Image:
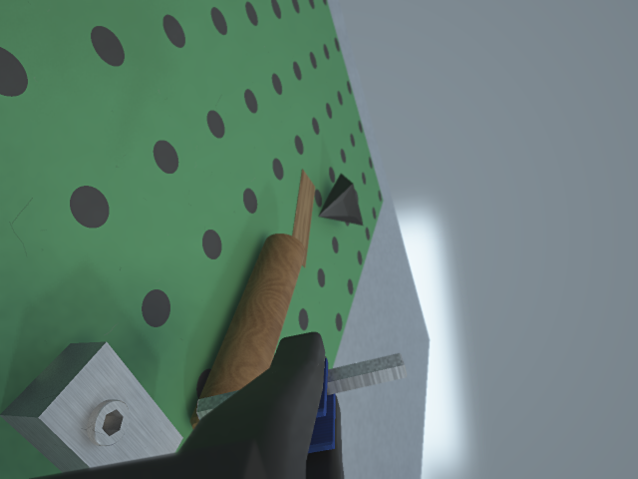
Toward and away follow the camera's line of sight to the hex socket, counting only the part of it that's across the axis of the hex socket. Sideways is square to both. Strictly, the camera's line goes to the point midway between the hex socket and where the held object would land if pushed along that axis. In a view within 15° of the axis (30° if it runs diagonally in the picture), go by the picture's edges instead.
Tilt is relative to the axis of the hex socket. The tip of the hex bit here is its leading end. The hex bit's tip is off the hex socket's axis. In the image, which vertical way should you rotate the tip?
Up
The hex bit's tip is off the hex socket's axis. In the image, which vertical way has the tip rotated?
Down
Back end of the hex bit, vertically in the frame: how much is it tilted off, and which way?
14°, up
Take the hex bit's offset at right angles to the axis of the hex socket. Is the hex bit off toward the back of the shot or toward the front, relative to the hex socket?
Toward the front
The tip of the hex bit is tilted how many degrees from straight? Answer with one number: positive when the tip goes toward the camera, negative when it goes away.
+14°
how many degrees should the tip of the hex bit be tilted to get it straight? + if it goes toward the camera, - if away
-14°
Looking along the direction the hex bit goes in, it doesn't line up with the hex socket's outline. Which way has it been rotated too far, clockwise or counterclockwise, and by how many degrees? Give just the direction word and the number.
clockwise 17
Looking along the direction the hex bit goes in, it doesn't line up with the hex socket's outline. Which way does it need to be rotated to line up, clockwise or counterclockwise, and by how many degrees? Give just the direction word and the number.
counterclockwise 17
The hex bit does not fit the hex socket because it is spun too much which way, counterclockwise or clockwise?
clockwise
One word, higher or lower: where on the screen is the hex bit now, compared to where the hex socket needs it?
higher
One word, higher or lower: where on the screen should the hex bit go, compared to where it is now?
lower
